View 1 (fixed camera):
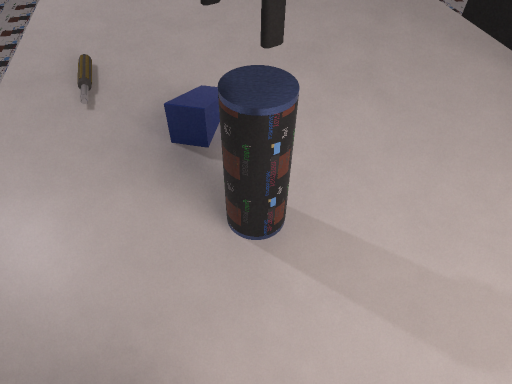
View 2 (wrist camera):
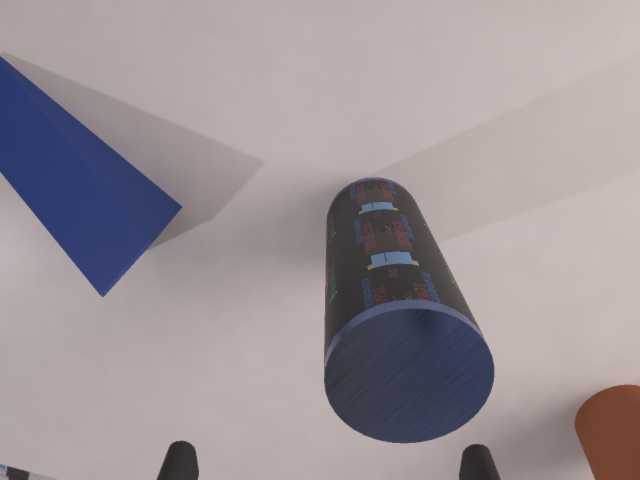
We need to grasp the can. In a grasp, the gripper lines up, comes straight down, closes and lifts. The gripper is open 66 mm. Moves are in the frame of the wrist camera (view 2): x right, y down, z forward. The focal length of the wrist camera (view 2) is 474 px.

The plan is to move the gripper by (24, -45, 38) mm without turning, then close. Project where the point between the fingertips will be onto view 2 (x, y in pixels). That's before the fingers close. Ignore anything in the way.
(397, 273)

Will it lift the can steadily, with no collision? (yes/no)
no

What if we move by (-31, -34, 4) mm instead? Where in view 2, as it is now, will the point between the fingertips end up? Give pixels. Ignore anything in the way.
(209, 322)

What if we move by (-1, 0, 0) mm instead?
(325, 460)
